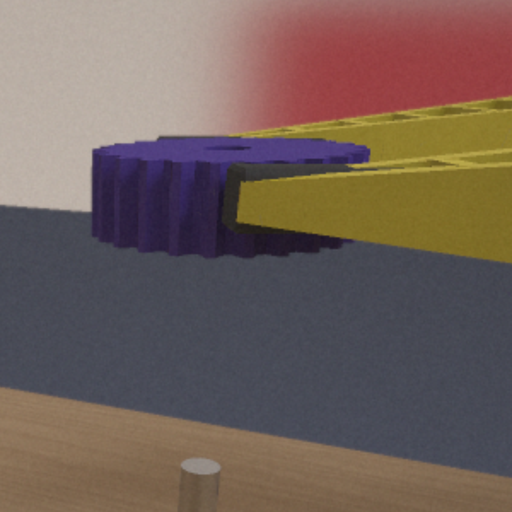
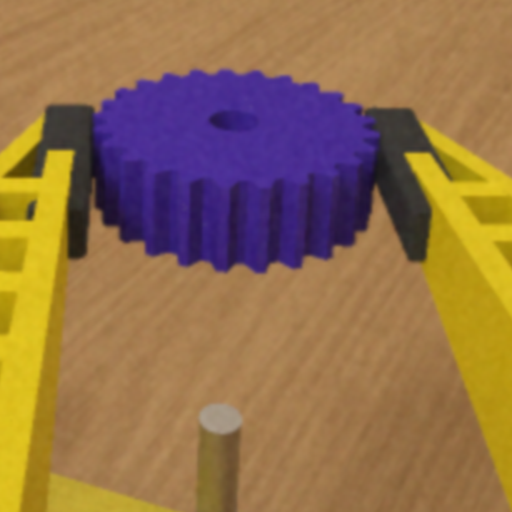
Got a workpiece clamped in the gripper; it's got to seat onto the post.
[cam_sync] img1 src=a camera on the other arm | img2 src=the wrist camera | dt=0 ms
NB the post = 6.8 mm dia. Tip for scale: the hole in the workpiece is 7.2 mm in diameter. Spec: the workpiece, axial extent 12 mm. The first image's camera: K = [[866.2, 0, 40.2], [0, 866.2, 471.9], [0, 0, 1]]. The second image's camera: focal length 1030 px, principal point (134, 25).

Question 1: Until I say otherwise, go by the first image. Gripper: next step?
It's lined up and straight, so slide it straight on.
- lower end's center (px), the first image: (221, 231)
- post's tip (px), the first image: (200, 466)
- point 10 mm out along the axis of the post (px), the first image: (205, 412)
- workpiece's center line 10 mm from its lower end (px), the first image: (226, 163)
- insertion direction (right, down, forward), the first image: [0.00, 0.90, 0.43]
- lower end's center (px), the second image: (230, 197)
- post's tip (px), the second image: (220, 418)
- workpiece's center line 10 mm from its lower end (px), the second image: (233, 134)
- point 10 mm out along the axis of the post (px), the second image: (222, 366)
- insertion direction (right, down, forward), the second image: [-0.01, 0.94, 0.35]
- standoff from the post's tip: 39.9 mm
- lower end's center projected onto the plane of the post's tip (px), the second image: (220, 418)
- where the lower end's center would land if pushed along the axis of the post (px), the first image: (200, 466)
